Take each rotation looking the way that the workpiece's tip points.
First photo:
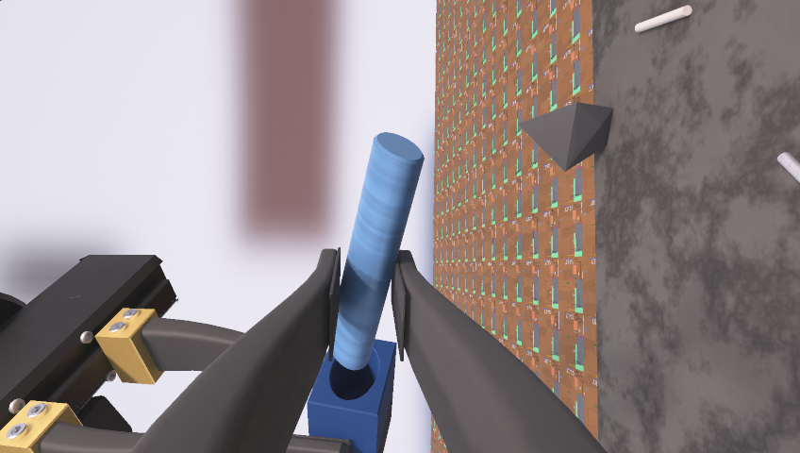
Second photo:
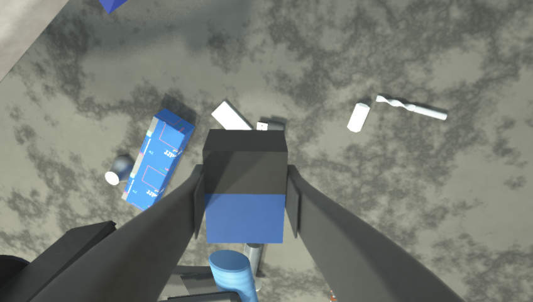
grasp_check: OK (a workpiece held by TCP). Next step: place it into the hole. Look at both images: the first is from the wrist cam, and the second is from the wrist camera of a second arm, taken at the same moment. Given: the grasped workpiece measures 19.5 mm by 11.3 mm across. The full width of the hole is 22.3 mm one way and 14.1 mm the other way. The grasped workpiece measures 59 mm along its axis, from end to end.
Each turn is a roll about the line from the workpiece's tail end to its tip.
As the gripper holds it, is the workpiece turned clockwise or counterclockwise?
Counterclockwise
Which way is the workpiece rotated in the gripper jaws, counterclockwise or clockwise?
Counterclockwise
